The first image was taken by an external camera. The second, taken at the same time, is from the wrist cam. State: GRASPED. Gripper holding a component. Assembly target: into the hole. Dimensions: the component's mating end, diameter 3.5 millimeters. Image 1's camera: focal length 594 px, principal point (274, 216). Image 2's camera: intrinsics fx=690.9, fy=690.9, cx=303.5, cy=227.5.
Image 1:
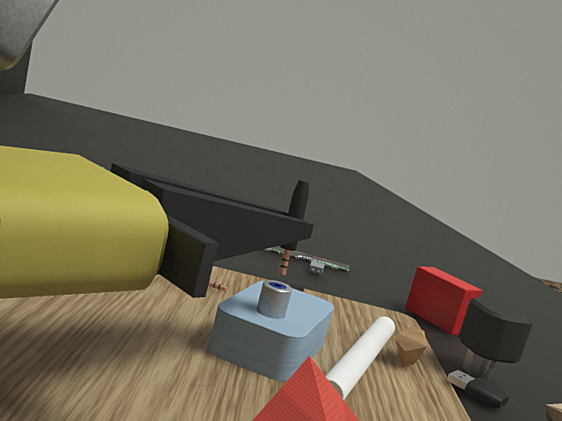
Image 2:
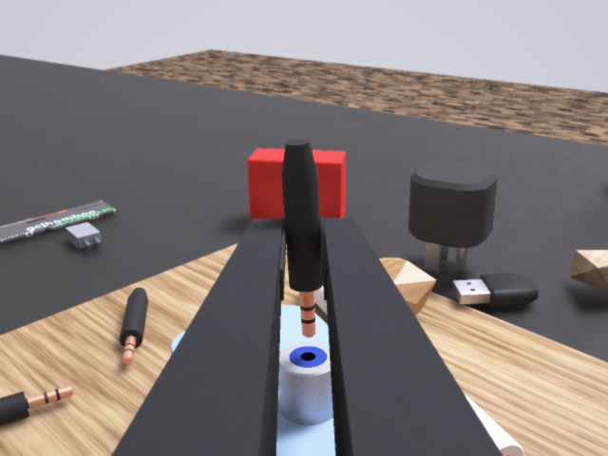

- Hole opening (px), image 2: (308, 356)
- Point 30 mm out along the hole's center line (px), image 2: (306, 247)
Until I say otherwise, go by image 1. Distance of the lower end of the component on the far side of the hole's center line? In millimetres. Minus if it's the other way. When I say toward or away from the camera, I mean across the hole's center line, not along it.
0.1
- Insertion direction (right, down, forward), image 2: [0.02, 0.92, 0.39]
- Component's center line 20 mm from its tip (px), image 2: (304, 261)
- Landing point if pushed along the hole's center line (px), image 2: (309, 355)
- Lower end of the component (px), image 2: (309, 335)
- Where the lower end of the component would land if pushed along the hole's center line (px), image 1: (278, 285)
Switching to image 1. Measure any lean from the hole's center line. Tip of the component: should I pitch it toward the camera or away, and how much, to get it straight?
Away, 2°
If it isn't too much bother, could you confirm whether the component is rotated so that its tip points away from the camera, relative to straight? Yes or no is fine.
No
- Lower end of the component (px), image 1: (281, 274)
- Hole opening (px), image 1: (277, 285)
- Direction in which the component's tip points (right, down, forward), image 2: [0.05, 0.92, 0.38]
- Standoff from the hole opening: 6.0 mm
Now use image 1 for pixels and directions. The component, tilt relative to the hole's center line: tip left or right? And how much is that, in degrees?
1 degree right
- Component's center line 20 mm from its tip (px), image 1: (290, 237)
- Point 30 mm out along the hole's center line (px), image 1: (292, 229)
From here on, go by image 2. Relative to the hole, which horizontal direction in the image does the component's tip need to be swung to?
Left
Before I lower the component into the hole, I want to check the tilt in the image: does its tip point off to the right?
Yes
